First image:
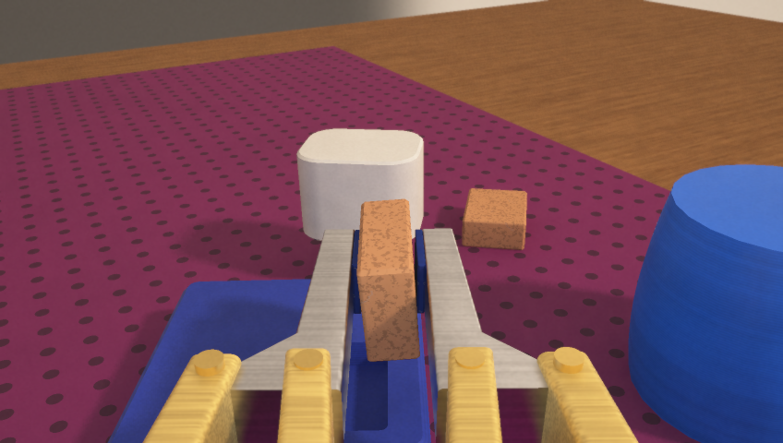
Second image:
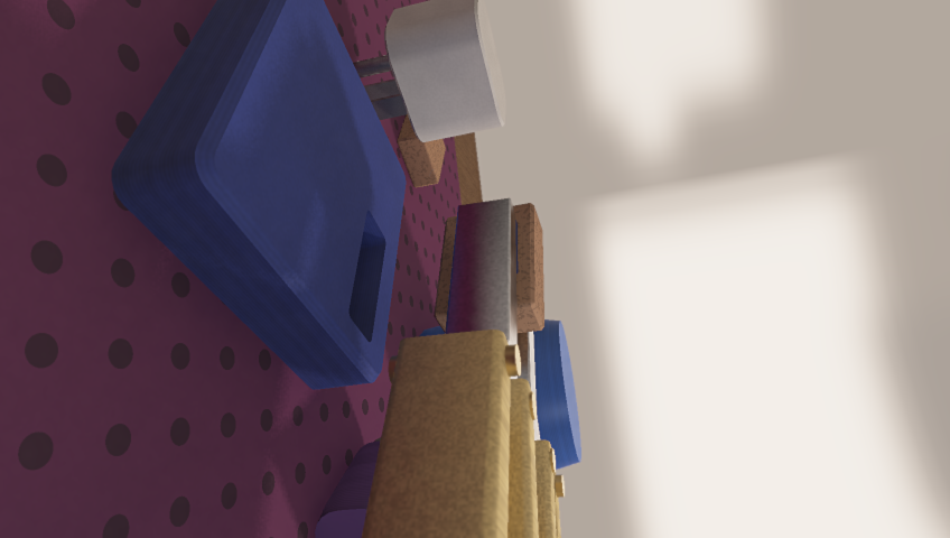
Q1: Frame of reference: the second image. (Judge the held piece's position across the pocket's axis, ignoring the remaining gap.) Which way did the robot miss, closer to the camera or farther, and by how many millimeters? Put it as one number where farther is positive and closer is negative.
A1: +6.9 mm
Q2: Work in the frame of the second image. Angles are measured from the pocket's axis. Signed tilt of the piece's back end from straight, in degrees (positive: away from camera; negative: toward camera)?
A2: -4°
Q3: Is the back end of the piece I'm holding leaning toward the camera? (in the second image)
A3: Yes.
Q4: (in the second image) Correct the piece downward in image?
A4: No
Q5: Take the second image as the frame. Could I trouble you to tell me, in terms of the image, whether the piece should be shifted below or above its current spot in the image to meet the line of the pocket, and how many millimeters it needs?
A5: Above, 3.6 mm
